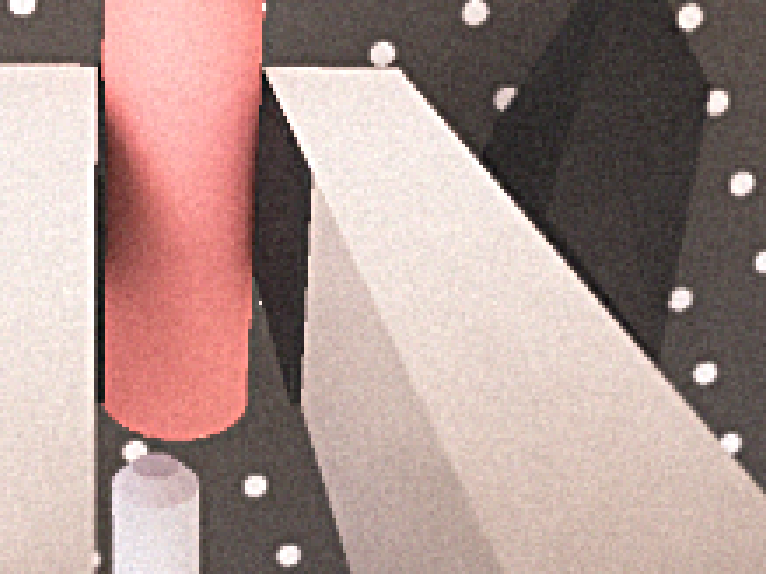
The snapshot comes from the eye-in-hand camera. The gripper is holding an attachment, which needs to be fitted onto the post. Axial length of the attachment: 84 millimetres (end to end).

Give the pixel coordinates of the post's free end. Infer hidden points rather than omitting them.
(155, 465)
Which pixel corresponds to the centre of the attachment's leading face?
(173, 400)
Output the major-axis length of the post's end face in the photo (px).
48 px
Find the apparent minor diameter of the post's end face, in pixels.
25 px
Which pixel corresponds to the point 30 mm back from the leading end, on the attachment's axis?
(181, 110)
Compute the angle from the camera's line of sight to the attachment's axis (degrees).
59°
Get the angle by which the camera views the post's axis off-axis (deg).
60°
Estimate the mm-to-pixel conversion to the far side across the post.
5.2
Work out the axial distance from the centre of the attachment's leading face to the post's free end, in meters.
0.0094 m
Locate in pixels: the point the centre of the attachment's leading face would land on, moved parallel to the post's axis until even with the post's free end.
(174, 487)
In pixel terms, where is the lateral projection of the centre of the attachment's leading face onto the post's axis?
(155, 380)
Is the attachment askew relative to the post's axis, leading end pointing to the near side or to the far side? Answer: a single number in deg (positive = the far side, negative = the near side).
4
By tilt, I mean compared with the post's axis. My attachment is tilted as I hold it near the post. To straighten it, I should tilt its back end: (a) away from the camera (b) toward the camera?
a
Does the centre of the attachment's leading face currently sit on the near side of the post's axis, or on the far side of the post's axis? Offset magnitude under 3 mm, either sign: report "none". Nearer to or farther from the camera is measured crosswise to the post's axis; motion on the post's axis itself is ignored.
Near side
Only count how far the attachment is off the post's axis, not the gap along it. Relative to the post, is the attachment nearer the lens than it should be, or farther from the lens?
Nearer
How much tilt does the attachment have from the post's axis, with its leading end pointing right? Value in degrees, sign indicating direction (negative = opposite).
-1
